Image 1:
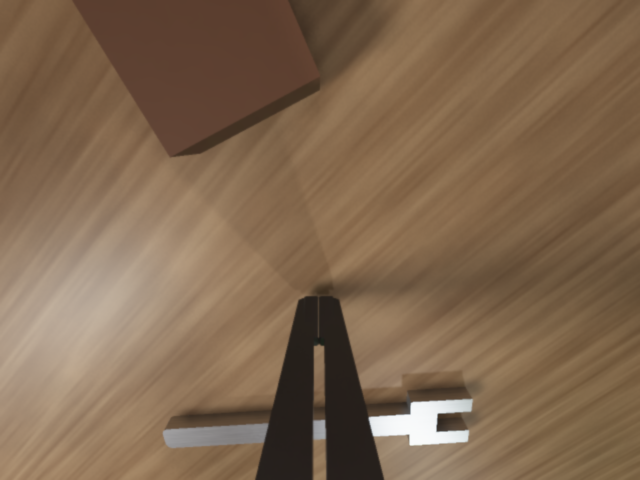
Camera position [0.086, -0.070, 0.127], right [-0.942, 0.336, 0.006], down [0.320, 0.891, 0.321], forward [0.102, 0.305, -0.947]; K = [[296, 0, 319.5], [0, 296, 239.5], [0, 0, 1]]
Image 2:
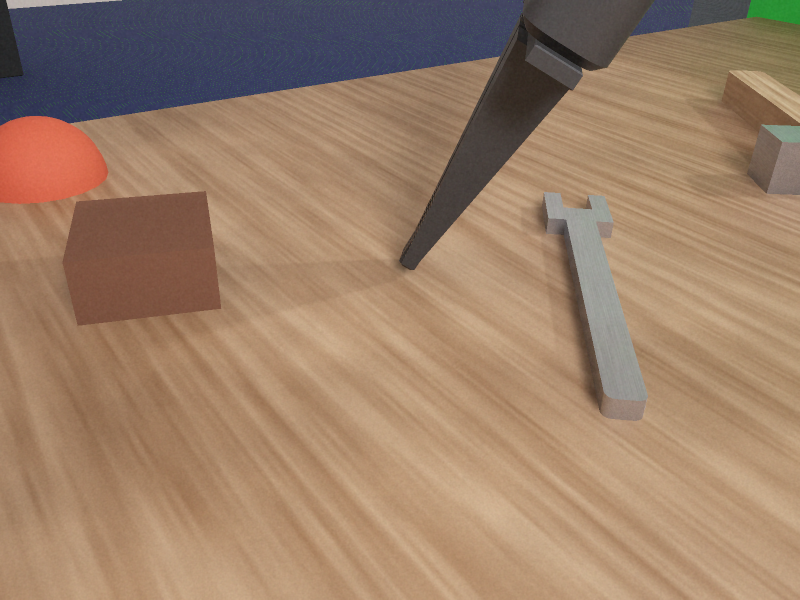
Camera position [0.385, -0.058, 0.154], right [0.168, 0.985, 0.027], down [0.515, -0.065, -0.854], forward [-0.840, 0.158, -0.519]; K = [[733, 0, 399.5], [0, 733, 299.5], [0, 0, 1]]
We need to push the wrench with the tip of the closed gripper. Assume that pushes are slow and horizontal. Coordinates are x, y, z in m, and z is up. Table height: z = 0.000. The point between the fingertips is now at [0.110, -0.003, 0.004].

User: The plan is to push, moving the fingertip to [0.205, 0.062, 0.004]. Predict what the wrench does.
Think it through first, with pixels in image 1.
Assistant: The push goes from [318, 300] to [201, 444].
In image 1, it goes mostly down.
The center of mass is at [329, 422].
The push's line passes left of the center of mass.
Pushing down, left of the center of mass, turns it counterclockwise.
Answer: It slides, and turns counterclockwise by about 15° (seen from above).
